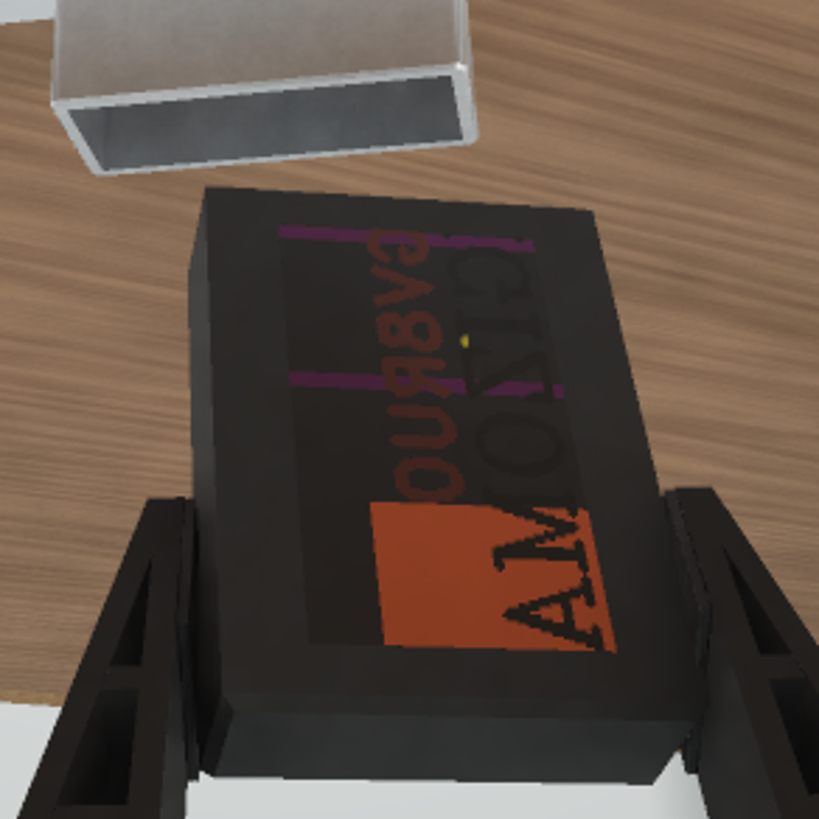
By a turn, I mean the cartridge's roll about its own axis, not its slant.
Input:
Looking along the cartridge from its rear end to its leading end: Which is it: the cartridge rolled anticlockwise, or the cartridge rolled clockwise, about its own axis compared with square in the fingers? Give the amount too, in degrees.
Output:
clockwise, 10.7 degrees
